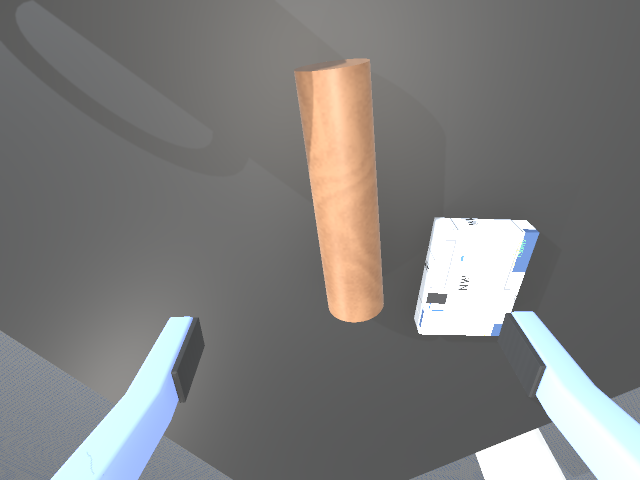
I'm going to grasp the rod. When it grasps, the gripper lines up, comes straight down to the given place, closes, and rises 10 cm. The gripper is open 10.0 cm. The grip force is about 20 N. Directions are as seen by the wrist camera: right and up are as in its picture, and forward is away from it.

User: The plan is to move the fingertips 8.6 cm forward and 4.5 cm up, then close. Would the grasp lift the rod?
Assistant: No.
